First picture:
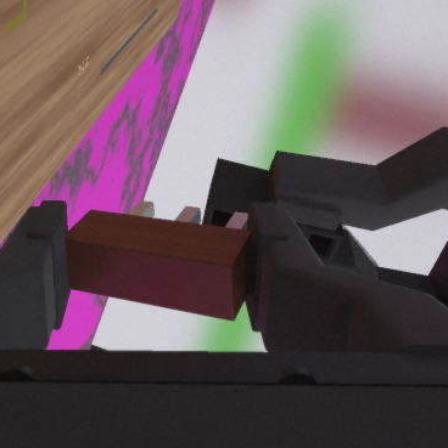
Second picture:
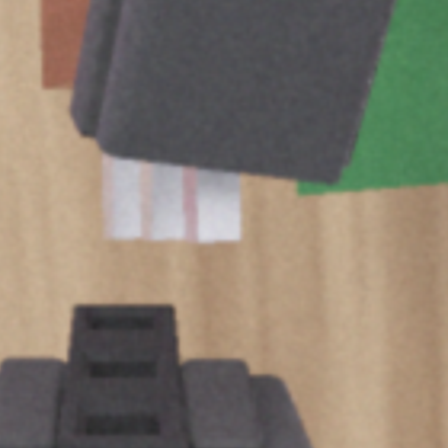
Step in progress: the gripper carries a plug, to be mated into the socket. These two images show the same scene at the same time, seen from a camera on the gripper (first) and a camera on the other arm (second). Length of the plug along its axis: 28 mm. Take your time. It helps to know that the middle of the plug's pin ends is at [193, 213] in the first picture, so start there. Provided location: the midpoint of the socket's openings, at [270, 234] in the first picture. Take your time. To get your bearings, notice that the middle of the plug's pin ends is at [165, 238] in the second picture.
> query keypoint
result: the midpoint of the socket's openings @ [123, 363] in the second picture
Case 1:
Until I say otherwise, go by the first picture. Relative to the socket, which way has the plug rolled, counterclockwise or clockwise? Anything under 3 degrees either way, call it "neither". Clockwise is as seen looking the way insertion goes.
Counterclockwise
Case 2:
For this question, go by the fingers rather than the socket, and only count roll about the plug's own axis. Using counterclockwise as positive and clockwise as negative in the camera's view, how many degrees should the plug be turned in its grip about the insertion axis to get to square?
-7°
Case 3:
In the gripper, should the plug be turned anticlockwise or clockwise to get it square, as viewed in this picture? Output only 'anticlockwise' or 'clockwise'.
clockwise
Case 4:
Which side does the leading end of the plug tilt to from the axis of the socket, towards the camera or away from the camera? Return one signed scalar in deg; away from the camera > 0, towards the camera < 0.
0
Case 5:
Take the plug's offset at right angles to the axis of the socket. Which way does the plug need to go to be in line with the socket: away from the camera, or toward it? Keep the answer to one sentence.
It needs to go away from the camera.
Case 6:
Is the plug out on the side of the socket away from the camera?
No
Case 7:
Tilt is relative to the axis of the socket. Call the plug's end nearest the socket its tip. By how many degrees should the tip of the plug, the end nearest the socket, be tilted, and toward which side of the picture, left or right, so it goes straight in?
14° to the left
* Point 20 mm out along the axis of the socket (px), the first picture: [267, 285]
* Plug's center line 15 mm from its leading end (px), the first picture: [168, 246]
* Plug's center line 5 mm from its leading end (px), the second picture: [165, 181]
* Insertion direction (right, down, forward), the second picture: [0.01, 0.94, 0.34]
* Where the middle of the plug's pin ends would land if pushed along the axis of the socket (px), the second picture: [164, 293]
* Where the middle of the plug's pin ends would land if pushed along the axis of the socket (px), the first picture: [196, 202]
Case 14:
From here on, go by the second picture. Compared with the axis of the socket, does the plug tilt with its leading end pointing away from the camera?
No
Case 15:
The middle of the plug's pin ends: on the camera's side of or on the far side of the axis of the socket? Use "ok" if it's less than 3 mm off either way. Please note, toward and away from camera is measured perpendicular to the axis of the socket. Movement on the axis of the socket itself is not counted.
Far side
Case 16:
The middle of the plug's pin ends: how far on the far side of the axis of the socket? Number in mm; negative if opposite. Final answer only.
19.3
